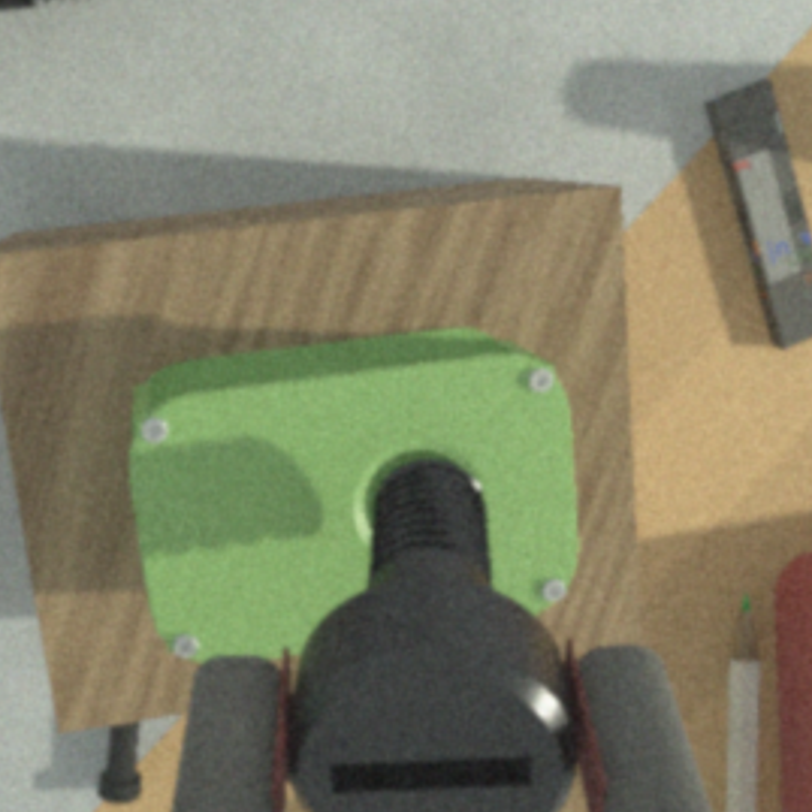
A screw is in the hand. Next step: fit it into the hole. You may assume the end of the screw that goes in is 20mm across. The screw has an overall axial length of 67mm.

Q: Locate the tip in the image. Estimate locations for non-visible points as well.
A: [429, 505]
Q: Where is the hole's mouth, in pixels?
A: [419, 504]
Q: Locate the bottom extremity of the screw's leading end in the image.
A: [428, 549]
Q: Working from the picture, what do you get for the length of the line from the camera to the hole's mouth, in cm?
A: 23.9 cm
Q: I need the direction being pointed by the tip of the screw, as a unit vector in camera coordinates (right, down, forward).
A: [0.04, -0.50, 0.86]
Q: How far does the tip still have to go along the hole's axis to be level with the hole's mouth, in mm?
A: 12.6 mm
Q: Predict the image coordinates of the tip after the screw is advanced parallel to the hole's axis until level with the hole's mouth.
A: [415, 487]
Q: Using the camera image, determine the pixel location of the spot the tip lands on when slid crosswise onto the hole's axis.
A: [433, 523]
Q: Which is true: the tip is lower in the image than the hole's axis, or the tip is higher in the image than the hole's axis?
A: Higher
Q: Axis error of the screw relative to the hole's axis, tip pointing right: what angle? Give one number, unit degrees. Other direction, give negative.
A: 11
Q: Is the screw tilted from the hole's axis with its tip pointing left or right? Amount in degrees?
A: 11 degrees right
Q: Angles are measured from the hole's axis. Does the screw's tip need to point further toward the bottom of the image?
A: Yes
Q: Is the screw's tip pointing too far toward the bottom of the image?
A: No
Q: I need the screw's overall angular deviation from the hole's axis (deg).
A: 19
